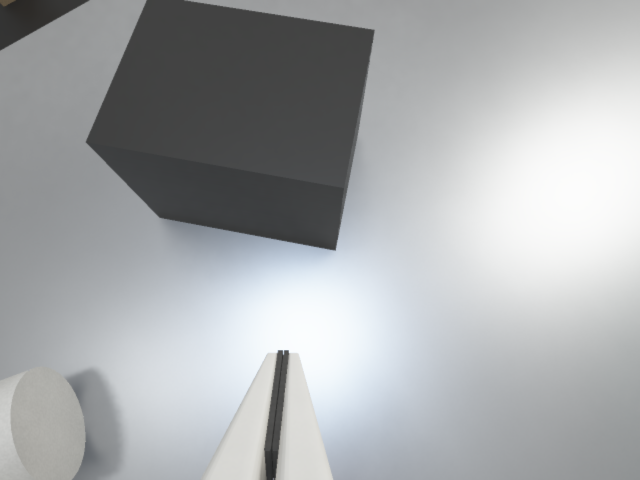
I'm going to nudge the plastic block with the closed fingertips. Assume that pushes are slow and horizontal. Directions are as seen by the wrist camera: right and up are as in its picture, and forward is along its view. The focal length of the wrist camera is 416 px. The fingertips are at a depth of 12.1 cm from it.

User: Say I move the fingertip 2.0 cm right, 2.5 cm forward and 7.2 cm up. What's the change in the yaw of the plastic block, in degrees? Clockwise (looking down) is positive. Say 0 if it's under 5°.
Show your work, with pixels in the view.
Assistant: The push goes from [284, 365] to [347, 136].
In the view, it goes mostly up.
The center of mass is at [252, 136]. Projected to the push's height, it's at [242, 100].
The push's line passes right of the center of mass.
Pushing up, right of the center of mass, turns it counterclockwise.
Answer: -23

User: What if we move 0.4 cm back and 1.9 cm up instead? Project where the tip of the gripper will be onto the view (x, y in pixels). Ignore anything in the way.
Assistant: [282, 300]

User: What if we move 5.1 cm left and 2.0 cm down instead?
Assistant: [106, 434]

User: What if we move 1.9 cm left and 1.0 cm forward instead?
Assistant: [227, 355]

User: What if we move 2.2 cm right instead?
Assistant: [359, 365]

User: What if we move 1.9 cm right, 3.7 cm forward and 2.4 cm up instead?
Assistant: [342, 272]

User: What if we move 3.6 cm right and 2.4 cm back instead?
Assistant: [431, 396]

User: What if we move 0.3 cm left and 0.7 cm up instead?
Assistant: [275, 339]

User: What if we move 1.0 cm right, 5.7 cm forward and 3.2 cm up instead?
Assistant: [318, 250]
